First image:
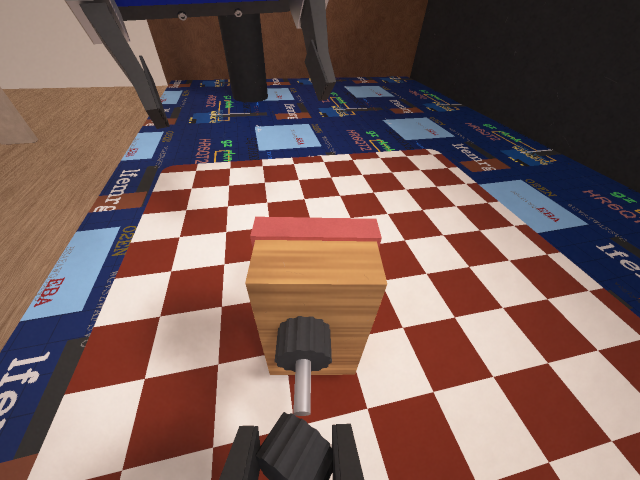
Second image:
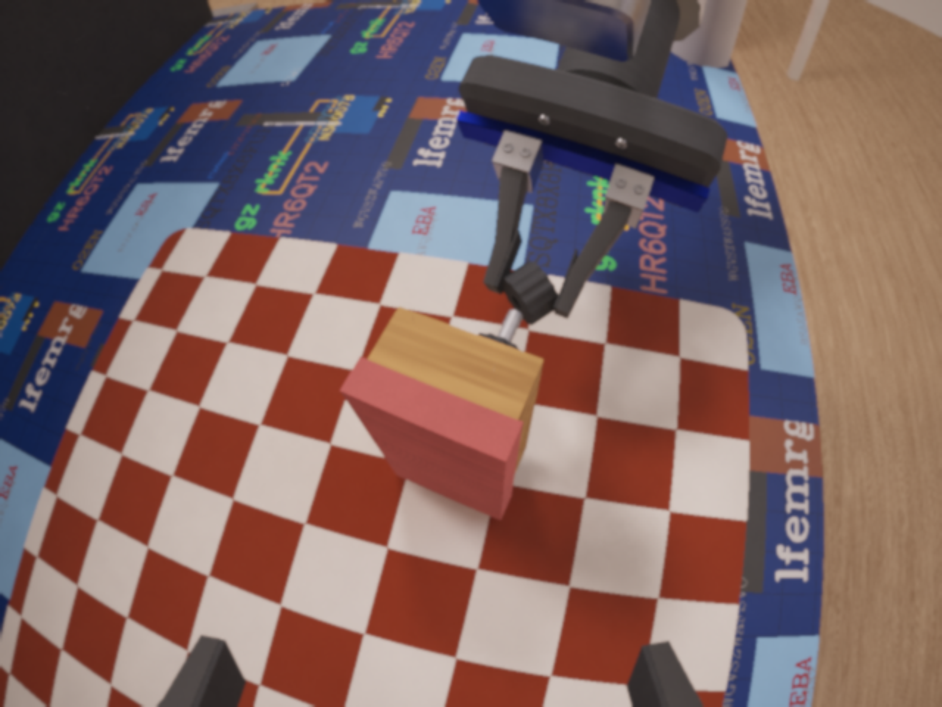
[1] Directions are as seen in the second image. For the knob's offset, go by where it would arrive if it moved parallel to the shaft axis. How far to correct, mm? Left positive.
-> -2 mm
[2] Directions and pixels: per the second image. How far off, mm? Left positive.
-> 2 mm
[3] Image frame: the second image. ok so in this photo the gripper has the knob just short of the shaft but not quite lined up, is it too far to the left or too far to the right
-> too far to the left
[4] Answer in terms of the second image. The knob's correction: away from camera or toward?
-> Toward the camera.
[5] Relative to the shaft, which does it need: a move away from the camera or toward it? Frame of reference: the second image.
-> toward
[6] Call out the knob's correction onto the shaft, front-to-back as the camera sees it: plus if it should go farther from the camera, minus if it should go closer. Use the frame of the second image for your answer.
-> -2 mm
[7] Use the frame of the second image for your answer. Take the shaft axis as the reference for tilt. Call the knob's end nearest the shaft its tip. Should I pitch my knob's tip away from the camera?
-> No.
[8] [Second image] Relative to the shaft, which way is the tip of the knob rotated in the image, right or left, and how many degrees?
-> Left, 30 degrees
